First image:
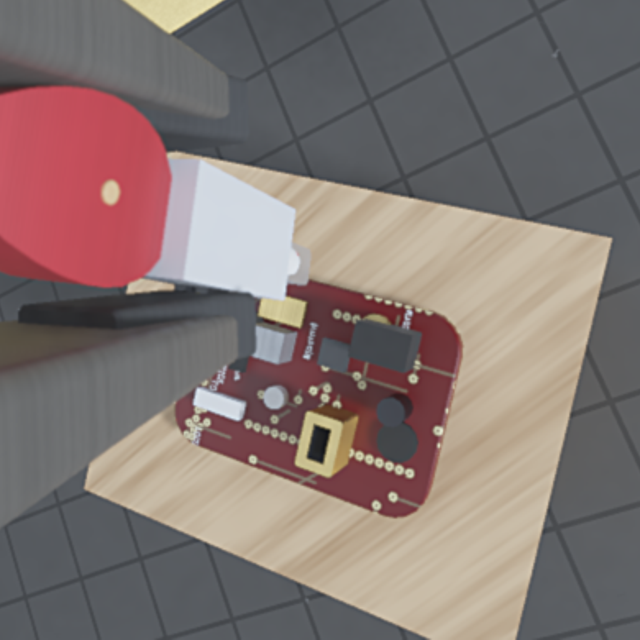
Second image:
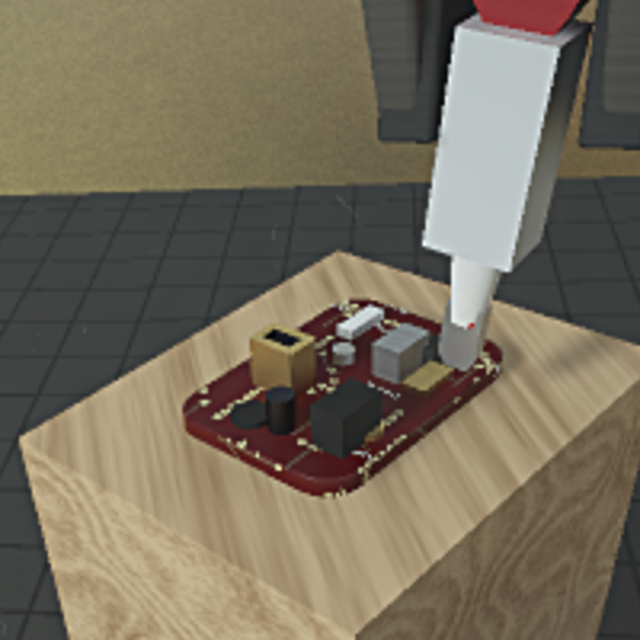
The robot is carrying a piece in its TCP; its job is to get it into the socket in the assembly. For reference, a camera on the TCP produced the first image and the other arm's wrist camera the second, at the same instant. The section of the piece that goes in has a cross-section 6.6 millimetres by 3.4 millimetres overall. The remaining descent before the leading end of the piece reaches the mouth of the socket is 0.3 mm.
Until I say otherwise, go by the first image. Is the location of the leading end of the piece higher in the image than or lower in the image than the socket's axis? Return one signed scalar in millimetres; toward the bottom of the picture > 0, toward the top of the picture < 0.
-32

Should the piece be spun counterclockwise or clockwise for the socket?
Clockwise

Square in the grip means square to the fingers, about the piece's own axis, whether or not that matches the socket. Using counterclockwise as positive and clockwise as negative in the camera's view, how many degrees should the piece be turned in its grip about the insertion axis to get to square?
+6°

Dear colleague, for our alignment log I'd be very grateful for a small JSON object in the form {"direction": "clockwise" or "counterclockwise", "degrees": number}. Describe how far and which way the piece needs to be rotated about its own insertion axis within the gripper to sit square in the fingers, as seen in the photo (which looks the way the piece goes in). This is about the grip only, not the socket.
{"direction": "counterclockwise", "degrees": 6}

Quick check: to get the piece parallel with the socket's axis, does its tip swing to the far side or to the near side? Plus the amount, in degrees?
near side, 2 degrees

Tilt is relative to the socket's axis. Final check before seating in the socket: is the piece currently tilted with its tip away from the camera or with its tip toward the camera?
It is tilted with its tip 2° away from the camera.

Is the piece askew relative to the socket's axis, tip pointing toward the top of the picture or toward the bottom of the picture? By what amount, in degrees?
down, 5 degrees

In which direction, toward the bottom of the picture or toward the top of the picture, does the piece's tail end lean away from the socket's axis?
up
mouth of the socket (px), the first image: (318, 444)
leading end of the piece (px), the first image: (304, 268)
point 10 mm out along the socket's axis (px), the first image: (298, 455)
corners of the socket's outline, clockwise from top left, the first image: (313, 423), (331, 429), (323, 465), (305, 458)
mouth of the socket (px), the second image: (282, 337)
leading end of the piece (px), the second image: (457, 365)
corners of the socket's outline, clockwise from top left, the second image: (261, 336), (274, 328), (302, 339), (289, 347)
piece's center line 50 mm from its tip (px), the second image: (518, 56)
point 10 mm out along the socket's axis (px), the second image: (280, 287)
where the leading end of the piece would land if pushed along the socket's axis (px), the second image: (457, 366)
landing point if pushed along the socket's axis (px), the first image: (305, 268)
